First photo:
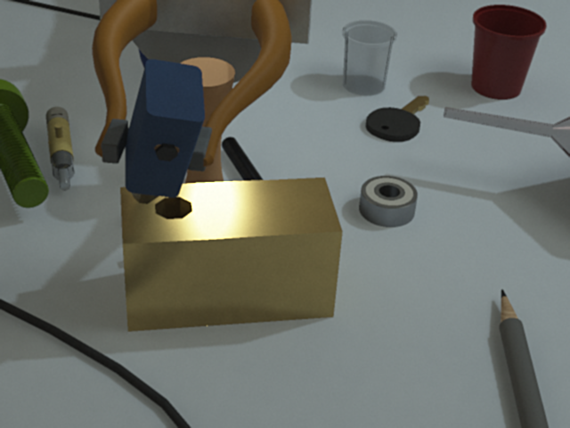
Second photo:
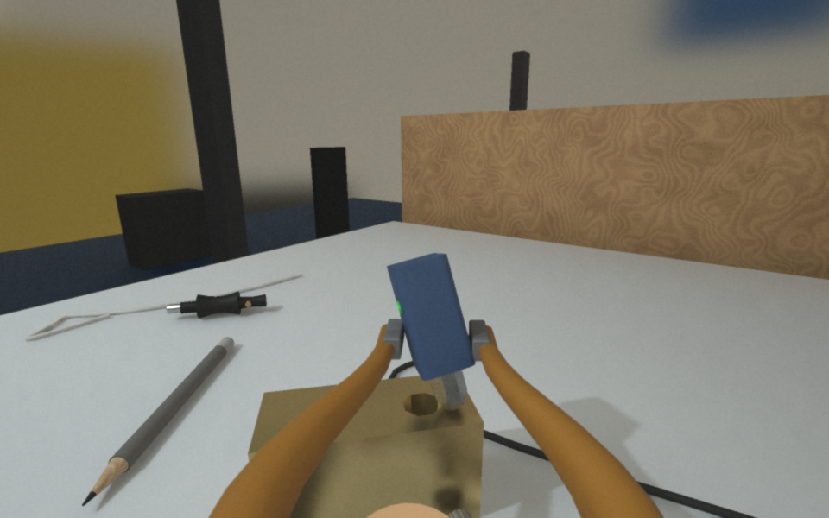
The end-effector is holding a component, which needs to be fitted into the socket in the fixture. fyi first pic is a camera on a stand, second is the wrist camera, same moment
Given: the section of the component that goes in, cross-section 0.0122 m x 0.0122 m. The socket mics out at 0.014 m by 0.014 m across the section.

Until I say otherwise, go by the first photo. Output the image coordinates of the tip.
(143,196)
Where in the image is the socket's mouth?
(173,207)
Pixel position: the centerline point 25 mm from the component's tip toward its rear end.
(156,152)
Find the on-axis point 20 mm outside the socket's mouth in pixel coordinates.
(172,163)
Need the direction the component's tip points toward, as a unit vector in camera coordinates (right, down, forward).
[-0.29, 0.62, 0.73]
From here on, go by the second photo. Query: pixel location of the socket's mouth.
(421,403)
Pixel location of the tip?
(453,405)
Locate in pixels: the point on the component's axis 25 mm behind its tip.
(436,342)
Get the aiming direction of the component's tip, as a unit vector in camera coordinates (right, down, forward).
[0.26, 0.96, 0.06]
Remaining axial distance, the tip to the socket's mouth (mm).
1.8 mm
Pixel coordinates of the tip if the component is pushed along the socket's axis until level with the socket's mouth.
(453,409)
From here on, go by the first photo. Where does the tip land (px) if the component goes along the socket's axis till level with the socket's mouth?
(143,200)
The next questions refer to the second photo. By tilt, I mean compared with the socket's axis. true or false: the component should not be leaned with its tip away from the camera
false
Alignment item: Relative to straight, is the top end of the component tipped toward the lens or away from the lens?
The top end is tipped 11° away from the lens.
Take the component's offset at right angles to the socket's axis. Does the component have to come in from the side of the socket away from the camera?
No
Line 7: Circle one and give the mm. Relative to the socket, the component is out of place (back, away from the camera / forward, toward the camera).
Forward, toward the camera, 3.0 mm
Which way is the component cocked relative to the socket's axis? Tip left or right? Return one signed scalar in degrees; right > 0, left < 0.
15
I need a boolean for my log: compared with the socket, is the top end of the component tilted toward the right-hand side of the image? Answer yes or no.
no
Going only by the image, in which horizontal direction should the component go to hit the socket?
Leftward
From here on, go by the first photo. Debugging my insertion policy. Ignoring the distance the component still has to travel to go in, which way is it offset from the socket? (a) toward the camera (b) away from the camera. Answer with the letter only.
b
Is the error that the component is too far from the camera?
Yes
